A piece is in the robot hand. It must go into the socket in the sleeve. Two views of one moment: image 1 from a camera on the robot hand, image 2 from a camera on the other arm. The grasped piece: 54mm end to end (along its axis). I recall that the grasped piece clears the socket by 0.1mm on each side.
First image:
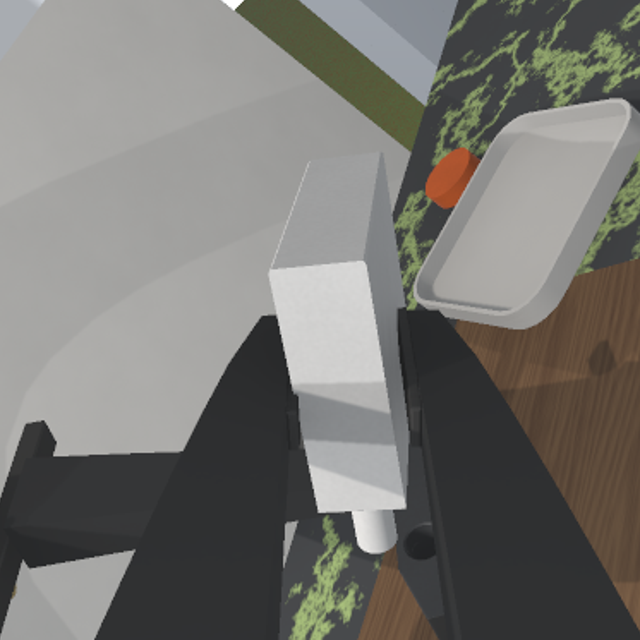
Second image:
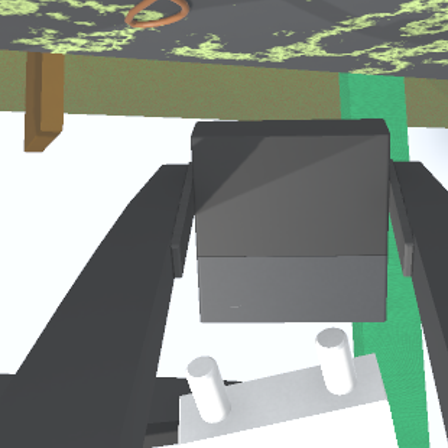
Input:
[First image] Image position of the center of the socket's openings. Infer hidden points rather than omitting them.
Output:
(415, 479)
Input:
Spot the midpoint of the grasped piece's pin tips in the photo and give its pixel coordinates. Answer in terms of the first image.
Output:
(382, 486)
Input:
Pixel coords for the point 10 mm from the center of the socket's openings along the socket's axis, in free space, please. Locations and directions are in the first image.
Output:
(397, 444)
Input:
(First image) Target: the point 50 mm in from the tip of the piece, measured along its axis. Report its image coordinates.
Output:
(336, 226)
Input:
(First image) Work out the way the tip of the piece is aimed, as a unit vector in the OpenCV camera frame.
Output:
[0.17, 0.91, 0.39]
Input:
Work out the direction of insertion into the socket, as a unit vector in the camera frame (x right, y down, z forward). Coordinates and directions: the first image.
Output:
[0.38, 0.76, 0.52]
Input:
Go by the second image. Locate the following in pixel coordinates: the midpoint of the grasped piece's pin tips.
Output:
(265, 352)
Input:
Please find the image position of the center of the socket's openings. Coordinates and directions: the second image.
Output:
(292, 308)
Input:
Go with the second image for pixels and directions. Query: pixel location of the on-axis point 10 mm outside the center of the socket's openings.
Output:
(293, 352)
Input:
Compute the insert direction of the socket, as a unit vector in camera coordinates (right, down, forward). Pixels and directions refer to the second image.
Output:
[-0.03, -0.96, -0.27]
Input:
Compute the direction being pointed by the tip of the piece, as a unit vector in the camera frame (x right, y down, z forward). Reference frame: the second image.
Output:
[-0.22, -0.86, -0.46]
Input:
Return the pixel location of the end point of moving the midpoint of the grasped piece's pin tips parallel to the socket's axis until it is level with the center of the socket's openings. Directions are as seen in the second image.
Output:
(264, 321)
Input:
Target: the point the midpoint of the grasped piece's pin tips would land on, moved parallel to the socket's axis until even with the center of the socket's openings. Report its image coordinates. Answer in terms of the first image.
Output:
(395, 510)
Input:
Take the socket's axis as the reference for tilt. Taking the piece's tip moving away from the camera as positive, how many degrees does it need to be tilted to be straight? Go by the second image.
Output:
12°
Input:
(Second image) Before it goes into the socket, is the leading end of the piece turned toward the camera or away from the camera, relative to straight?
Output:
toward
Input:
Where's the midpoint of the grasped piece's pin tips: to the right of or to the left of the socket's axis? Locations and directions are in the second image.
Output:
left
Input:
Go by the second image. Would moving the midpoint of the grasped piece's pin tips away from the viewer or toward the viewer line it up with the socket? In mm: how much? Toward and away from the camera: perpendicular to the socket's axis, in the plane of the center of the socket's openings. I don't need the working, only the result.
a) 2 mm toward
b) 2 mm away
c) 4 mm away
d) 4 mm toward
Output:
c
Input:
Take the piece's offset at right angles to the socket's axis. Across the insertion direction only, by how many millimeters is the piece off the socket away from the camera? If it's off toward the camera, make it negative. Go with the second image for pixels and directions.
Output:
-4 mm
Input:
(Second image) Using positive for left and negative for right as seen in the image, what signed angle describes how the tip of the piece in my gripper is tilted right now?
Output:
11°
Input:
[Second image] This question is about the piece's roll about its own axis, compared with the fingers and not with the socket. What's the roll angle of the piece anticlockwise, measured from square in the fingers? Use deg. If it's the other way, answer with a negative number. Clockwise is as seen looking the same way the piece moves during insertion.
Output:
-6
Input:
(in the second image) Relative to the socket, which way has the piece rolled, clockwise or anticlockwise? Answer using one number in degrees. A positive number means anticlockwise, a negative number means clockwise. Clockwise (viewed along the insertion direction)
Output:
-5
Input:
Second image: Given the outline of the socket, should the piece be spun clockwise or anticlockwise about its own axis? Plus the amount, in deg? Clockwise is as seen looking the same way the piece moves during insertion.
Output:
anticlockwise, 5°
